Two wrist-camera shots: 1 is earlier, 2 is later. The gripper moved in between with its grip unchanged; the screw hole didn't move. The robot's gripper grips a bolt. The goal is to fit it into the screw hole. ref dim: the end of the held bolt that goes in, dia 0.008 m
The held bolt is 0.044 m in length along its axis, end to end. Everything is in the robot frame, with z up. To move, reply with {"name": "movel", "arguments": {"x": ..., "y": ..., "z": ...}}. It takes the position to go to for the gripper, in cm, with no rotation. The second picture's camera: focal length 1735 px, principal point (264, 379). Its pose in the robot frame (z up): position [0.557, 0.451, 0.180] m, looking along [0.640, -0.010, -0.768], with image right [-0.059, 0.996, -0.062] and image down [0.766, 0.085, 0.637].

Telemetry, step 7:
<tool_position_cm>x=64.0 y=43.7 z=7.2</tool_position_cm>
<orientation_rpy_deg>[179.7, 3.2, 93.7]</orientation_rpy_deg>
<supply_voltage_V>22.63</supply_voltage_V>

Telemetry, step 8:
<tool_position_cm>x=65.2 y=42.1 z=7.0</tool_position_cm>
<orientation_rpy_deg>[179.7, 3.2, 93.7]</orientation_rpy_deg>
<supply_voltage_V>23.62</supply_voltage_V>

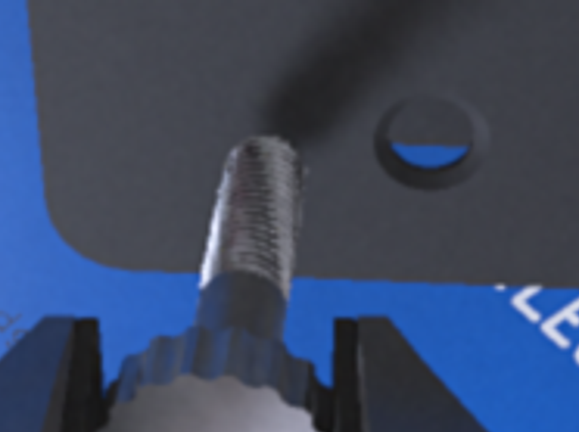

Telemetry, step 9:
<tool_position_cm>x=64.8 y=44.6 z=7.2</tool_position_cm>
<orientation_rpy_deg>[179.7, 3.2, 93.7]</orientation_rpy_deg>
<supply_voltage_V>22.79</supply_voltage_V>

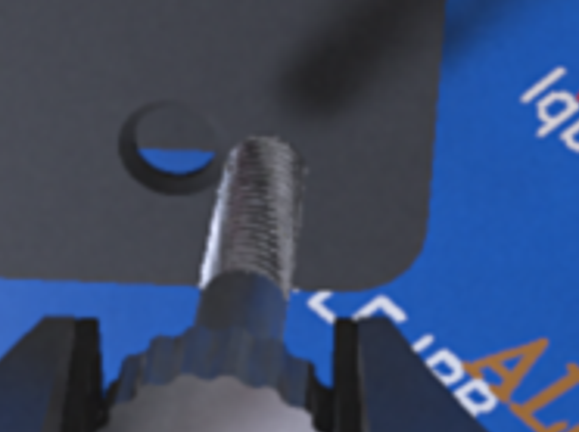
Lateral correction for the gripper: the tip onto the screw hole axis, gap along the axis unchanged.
{"name": "movel", "arguments": {"x": 65.0, "y": 43.7, "z": 7.2}}
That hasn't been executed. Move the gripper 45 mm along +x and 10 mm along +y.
{"name": "movel", "arguments": {"x": 69.3, "y": 45.6, "z": 7.2}}
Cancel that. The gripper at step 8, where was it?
x=65.2 y=42.1 z=7.0
